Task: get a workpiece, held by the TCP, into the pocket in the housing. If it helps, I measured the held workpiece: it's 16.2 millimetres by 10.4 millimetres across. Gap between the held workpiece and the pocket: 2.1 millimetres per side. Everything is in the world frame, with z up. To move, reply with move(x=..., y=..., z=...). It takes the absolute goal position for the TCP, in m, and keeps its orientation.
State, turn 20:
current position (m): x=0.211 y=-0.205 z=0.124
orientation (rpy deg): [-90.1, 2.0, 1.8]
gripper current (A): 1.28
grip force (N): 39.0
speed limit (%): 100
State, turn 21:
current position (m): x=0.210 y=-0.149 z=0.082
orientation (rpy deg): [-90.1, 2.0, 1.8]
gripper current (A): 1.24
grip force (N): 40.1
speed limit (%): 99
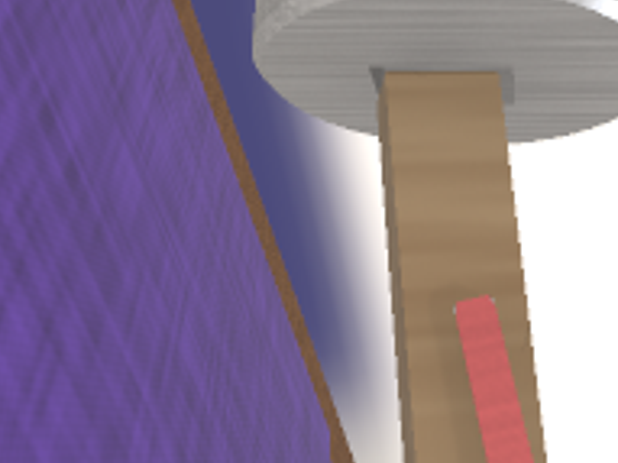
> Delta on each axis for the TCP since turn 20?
x=-0.001 y=0.056 z=-0.042
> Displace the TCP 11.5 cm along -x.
move(x=0.095, y=-0.149, z=0.082)
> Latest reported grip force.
40.1 N
